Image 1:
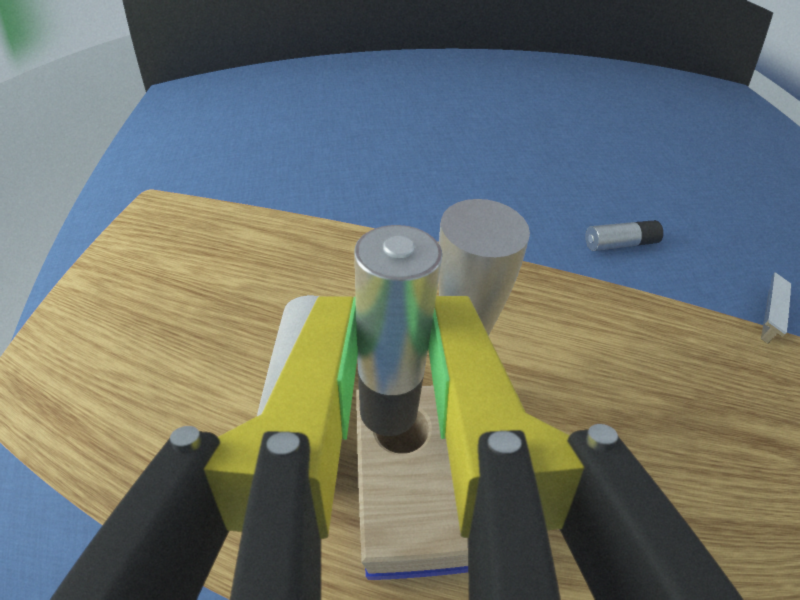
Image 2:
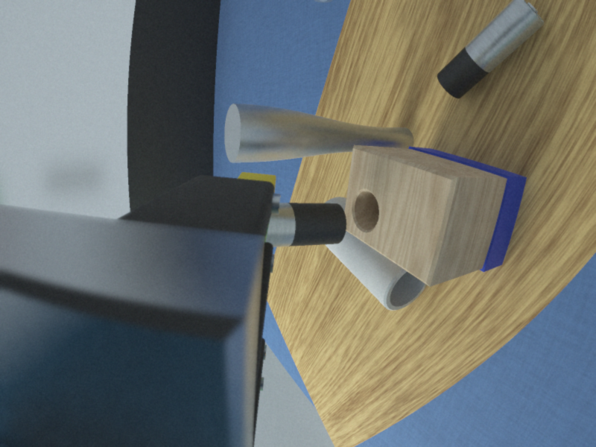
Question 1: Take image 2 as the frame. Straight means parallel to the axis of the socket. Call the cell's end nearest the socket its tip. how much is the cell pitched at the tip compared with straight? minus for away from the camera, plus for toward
+3°
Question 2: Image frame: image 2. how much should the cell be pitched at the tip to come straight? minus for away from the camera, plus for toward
-3°
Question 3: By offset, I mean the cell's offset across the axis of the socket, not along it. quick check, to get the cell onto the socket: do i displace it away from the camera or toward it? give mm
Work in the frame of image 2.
toward the camera, 1 mm
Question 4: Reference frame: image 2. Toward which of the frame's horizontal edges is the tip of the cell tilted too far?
Toward the bottom edge
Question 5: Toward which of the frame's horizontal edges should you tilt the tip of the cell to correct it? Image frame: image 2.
Toward the top edge
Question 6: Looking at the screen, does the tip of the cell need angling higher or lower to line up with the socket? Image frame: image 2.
Higher
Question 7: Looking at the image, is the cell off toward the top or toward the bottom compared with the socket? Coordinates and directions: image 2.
It's off toward the bottom of the image.
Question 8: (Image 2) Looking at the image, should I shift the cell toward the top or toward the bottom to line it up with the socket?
Shift it toward the top of the image.
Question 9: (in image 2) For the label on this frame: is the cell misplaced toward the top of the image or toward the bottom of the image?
Bottom
